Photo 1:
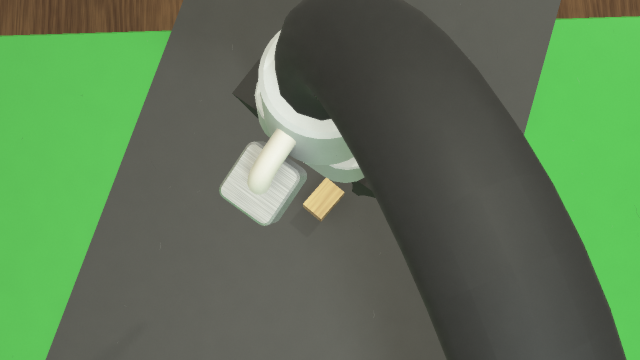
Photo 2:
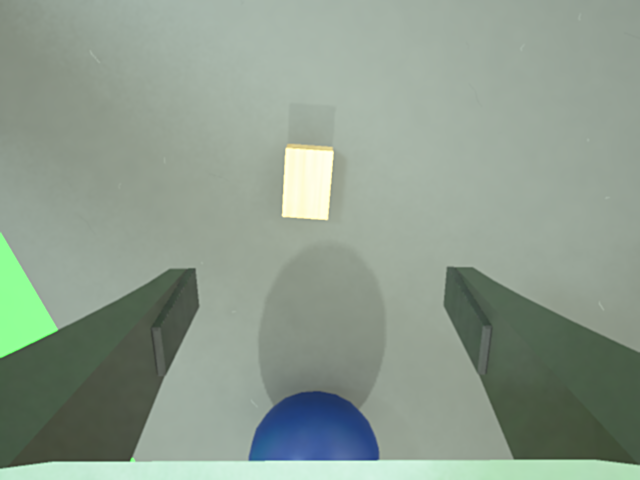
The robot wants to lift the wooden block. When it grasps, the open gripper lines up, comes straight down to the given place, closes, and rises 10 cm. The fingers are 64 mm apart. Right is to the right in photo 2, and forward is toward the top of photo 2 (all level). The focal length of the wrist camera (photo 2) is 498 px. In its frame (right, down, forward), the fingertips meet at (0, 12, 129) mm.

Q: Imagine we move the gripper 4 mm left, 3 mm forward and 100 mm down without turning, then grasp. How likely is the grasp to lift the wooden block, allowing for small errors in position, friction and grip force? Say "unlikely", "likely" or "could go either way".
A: could go either way
